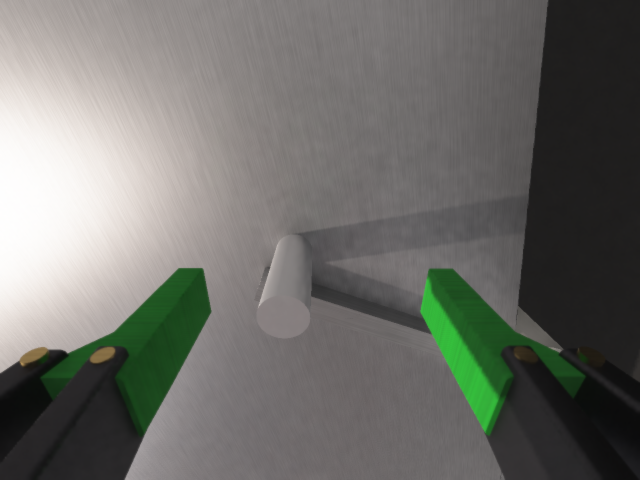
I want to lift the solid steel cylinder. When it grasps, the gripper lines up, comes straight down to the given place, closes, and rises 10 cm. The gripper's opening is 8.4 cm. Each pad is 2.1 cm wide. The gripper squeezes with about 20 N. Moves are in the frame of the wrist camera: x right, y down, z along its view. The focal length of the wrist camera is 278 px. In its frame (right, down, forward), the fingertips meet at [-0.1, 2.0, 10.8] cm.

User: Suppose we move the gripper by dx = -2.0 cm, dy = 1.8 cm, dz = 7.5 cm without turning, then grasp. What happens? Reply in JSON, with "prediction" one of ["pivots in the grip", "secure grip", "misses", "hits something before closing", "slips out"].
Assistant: {"prediction": "secure grip"}
